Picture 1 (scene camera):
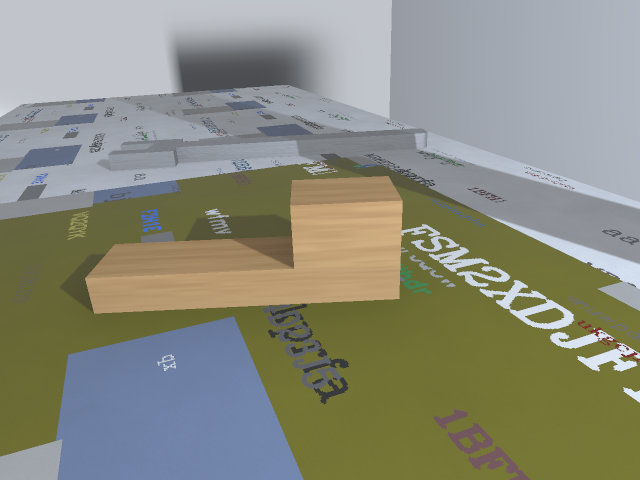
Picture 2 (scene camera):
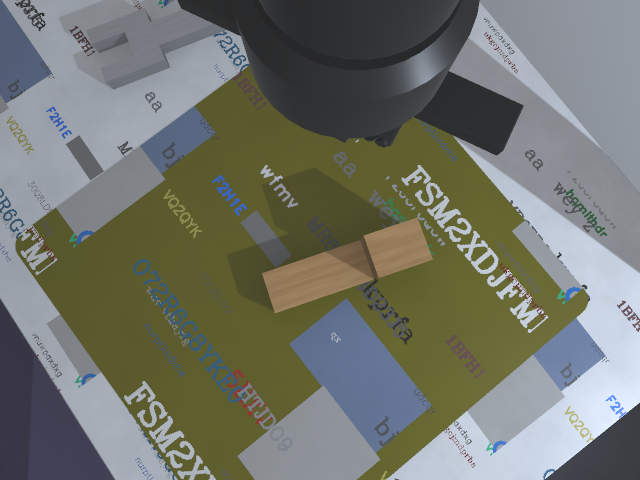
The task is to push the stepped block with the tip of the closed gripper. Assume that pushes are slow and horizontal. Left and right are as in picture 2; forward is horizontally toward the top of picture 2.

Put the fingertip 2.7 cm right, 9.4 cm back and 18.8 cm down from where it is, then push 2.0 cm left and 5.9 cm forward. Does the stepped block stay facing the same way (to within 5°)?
No
